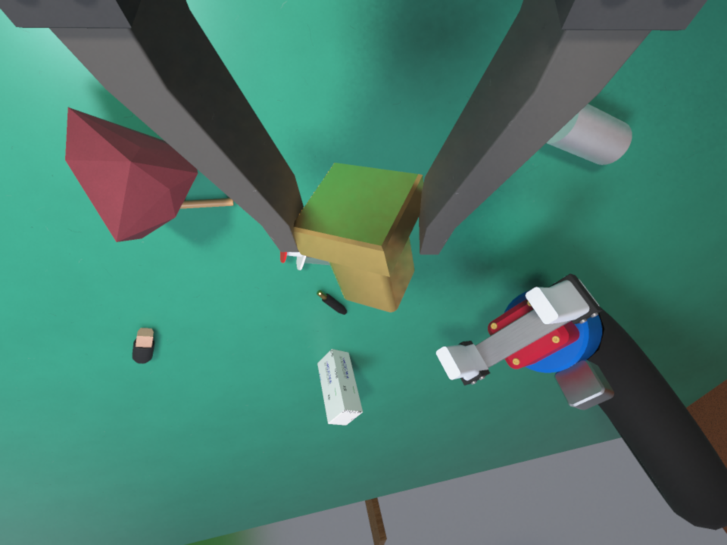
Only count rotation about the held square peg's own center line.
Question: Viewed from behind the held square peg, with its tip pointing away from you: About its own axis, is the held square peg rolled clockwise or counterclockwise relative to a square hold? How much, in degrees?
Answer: Clockwise, 23°

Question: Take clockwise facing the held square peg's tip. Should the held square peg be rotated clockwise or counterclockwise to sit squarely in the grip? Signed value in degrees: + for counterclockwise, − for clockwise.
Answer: -23
